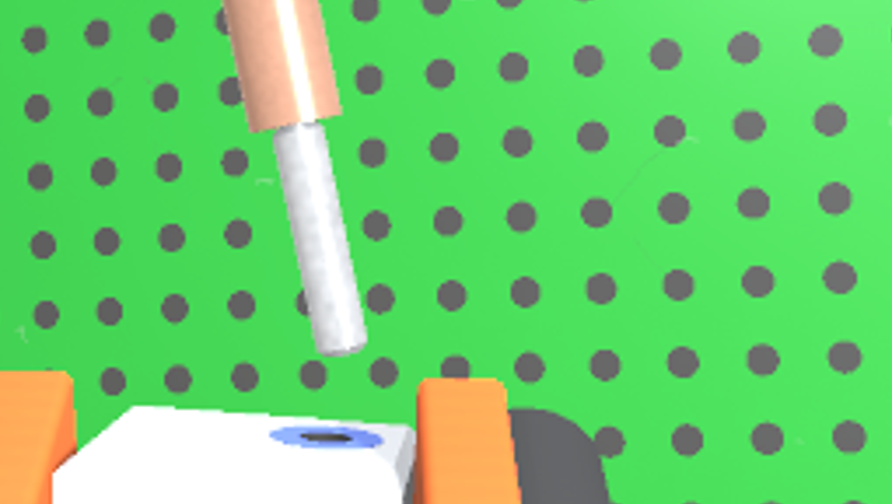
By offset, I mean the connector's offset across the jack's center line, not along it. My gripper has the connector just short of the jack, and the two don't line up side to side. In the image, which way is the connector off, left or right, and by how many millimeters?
Right, 1 mm
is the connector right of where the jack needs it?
yes
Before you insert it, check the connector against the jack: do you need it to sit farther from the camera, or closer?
Farther
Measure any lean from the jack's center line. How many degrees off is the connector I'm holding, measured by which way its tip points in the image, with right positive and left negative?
15°
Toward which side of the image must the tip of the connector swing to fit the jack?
Left
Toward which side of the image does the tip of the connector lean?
Right
